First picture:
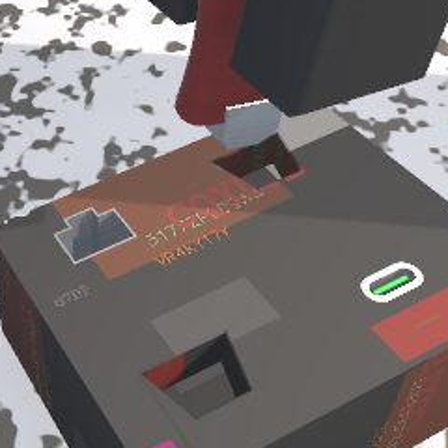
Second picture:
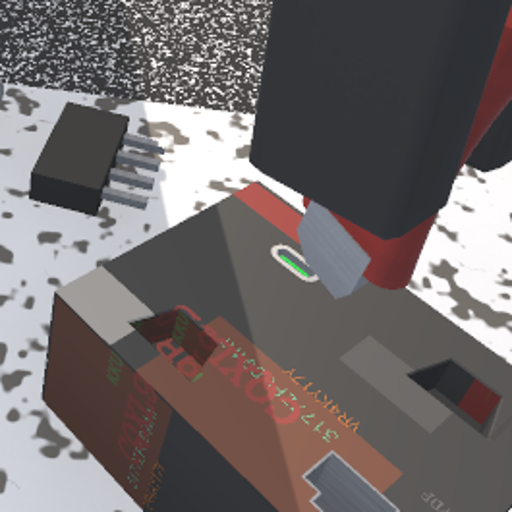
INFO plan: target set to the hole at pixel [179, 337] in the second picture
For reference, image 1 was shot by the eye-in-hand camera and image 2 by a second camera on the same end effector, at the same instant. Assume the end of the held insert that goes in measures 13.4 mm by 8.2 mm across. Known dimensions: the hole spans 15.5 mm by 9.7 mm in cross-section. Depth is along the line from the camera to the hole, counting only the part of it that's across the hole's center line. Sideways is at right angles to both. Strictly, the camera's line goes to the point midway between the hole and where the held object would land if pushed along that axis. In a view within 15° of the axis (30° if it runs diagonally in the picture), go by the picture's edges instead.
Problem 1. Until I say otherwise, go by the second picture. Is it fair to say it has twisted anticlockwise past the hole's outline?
No

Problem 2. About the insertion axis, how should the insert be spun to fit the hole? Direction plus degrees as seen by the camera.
CCW 16°

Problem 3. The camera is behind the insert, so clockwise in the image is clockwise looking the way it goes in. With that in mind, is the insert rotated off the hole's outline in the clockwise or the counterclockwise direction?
It's rotated off in the clockwise direction.

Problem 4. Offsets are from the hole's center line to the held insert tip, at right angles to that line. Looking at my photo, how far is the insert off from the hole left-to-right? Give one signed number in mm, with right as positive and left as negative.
+19.5 mm

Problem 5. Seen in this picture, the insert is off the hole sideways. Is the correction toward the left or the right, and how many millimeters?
Toward the left, 19.5 mm

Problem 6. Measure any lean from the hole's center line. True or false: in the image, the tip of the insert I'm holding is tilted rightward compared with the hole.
False

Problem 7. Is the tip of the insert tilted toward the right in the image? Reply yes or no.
no

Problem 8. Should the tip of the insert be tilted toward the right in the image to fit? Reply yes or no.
yes
